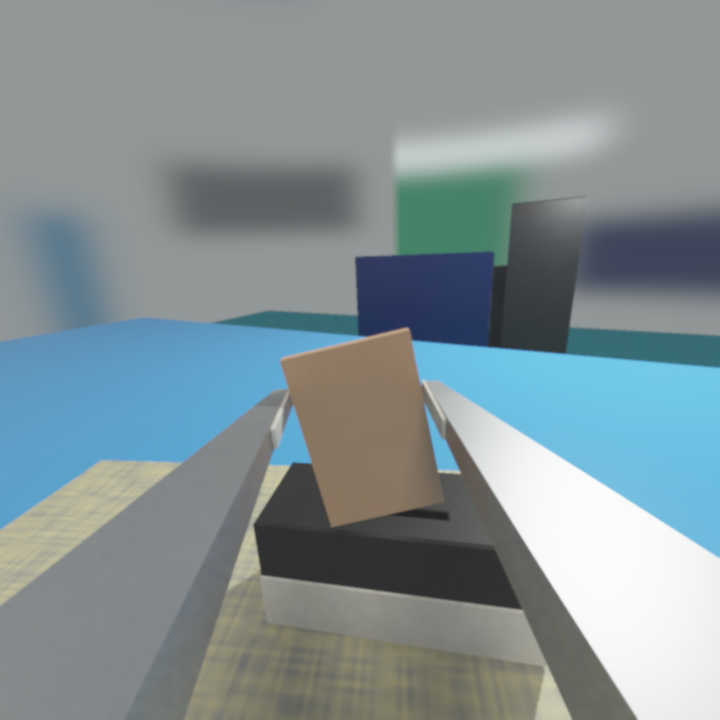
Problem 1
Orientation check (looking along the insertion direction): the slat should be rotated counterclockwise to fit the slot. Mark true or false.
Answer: False
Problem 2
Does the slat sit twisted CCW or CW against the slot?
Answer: It sits twisted 12° CCW.
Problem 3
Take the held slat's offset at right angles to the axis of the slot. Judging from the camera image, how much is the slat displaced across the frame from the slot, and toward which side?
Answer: 3.7 mm toward the left
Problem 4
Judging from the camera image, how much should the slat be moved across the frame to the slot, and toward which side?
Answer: 3.7 mm toward the right
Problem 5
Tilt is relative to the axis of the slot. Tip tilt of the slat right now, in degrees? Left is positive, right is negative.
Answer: -11°
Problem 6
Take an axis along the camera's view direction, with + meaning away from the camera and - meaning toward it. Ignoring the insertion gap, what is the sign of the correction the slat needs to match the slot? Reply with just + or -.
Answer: +
